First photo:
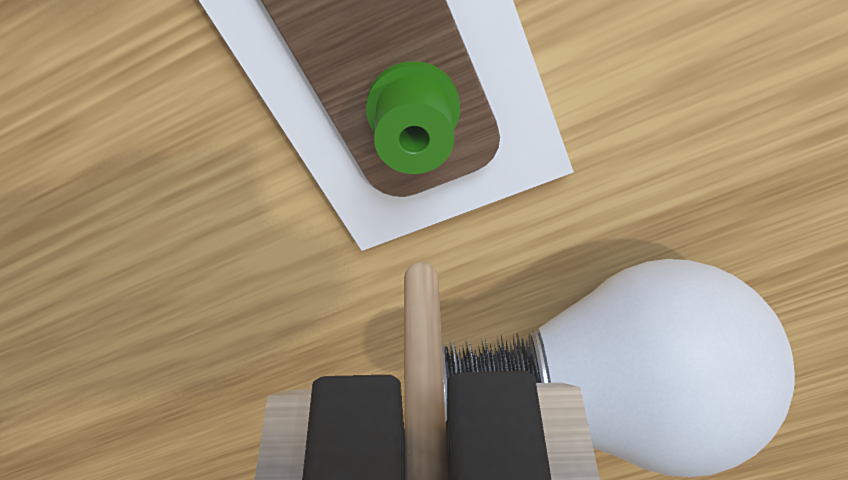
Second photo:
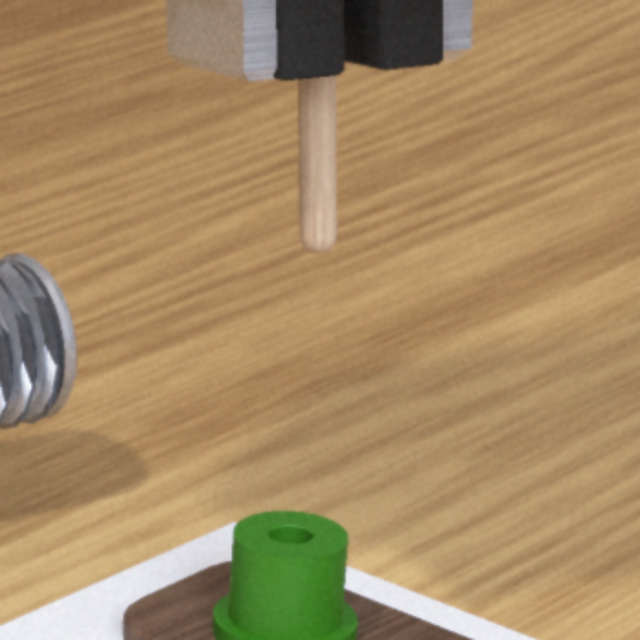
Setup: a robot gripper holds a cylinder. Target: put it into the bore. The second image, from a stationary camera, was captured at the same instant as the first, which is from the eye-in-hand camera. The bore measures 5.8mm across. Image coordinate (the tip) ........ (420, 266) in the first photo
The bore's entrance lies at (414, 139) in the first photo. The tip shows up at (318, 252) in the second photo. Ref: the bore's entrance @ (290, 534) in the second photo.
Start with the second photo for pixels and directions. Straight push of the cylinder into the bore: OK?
No. Tilt the cylinder's tail end 4° right and 8° closer to the camera, pivoting on its tip. Move the cylinder 1.1 mm left and 2.5 mm farther from the camera. Then slide it straight in.
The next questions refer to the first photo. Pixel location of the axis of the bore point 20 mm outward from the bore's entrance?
(416, 199)
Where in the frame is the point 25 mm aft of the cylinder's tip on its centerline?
(425, 434)
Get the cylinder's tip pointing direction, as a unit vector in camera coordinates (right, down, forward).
[-0.02, -0.73, 0.68]
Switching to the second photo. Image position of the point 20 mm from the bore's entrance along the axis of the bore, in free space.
(299, 394)
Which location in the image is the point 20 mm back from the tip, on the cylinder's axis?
(317, 95)
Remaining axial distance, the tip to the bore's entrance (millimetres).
40.4 mm
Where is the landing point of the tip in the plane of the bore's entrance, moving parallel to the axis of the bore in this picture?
(298, 542)
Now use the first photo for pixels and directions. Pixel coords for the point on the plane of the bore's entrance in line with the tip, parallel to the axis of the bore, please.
(415, 126)
